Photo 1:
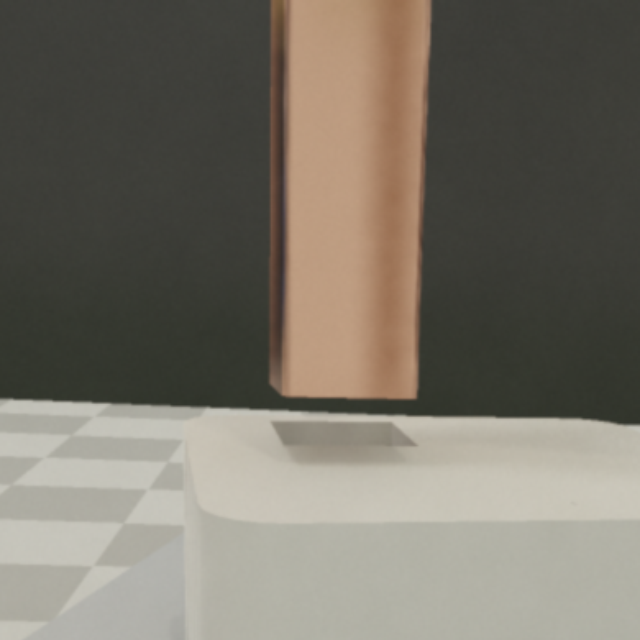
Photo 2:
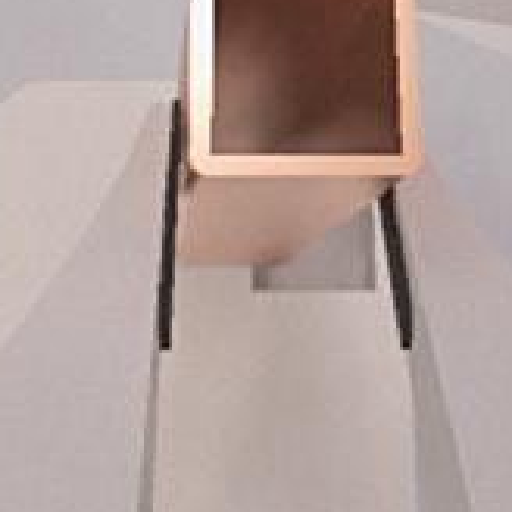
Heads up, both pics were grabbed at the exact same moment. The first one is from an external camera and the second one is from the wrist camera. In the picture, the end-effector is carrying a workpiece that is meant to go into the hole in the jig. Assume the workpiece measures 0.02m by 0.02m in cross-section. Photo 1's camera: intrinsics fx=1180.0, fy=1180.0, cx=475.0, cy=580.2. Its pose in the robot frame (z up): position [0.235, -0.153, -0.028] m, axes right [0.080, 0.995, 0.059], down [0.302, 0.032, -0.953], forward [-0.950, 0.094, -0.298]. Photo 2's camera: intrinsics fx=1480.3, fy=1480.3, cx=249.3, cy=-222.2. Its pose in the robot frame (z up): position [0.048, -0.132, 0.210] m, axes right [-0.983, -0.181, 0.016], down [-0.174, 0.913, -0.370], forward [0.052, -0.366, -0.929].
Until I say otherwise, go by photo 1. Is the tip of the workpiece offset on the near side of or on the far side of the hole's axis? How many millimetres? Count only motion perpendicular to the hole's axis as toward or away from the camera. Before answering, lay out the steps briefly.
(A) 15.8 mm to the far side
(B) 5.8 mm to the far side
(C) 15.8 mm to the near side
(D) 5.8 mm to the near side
Tip at (341, 390), hole at (341, 432)
Gap along the axis ≈ 9.5 mm
Pushed straight in, it lands at (339, 451)
Its miss has a component of 18.6 px to the near side
Scale that way ≈ 1.18 px/mm
Offset = 18.6 / 1.18 = 15.8 mm
=> C
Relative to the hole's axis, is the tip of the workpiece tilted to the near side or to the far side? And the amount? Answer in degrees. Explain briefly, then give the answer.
If it were straight, the workpiece would be seen about 81° from end-on
It's seen about 84° from end-on
Its back end leans 84 - 81 = 3° to the far side, so its tip points to the near side
=> 3° to the near side
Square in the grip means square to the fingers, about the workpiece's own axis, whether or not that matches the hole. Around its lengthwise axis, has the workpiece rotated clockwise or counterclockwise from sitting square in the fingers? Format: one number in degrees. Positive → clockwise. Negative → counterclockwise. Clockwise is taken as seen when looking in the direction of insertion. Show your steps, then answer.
Across its tip, its midline runs from (275, 389) to (404, 391)
Square in the fingers, that would run from (275, 389) to (404, 391)
So it's rolled about 0°
=> 0
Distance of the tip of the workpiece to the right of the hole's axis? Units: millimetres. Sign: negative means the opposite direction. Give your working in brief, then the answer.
Tip at (341, 390), hole at (341, 432)
Gap along the axis ≈ 9.5 mm
Pushed straight in, it lands at (339, 451)
Its miss has a component of 1.2 px left
Scale that way ≈ 6.2 px/mm
Offset = 1.2 / 6.2 = 0.2 mm
=> -0.2
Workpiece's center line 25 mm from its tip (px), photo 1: (344, 220)
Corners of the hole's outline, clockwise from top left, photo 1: (269, 420), (391, 422), (418, 446), (283, 445)
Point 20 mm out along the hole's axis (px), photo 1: (344, 312)
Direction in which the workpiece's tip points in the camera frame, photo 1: [-0.05, 0.97, 0.25]
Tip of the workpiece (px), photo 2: (225, 206)
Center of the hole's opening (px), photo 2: (313, 227)
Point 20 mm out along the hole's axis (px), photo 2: (319, 216)
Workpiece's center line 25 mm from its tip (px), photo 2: (234, 190)
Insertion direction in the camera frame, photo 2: [-0.02, 0.37, 0.93]
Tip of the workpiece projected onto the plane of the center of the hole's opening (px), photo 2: (225, 211)
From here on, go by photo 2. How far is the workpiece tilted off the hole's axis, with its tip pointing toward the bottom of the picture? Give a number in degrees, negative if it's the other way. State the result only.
0
